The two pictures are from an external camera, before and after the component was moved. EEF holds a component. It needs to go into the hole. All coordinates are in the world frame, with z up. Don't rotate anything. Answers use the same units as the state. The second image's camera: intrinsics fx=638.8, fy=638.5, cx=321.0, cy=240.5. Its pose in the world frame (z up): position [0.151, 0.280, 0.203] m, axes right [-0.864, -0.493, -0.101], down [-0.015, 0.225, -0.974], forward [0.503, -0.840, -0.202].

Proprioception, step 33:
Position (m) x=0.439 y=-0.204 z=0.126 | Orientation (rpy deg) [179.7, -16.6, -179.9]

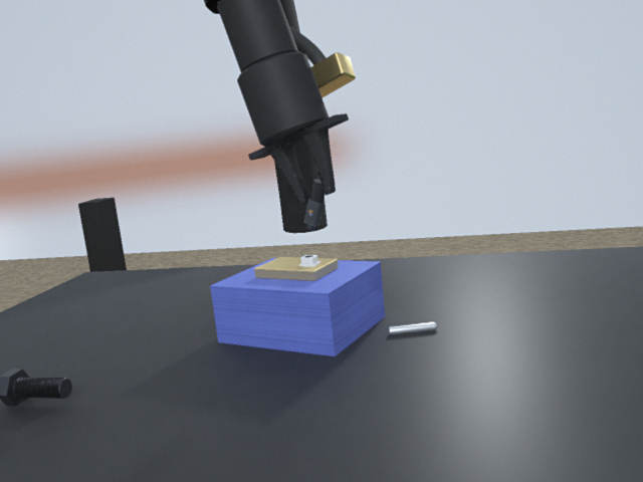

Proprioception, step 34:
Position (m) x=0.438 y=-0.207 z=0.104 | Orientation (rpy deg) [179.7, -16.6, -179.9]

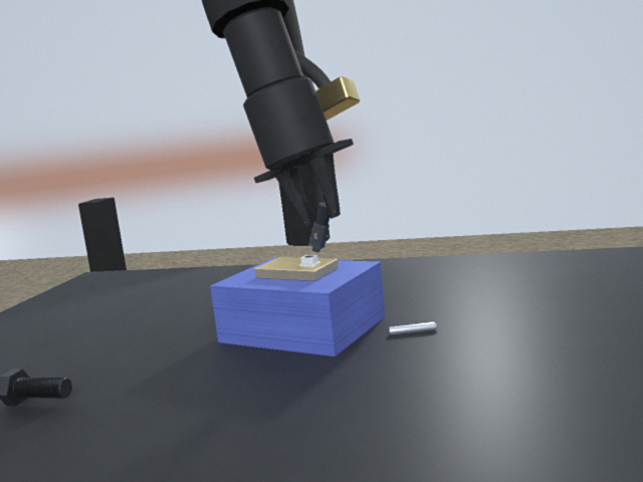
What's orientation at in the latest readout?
[179.7, -16.6, -179.9]
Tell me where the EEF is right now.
x=0.438 y=-0.207 z=0.104
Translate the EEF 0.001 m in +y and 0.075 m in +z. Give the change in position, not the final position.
x=0.000 y=0.001 z=0.075
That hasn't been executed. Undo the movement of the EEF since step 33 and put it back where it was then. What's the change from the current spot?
x=0.001 y=0.003 z=0.022
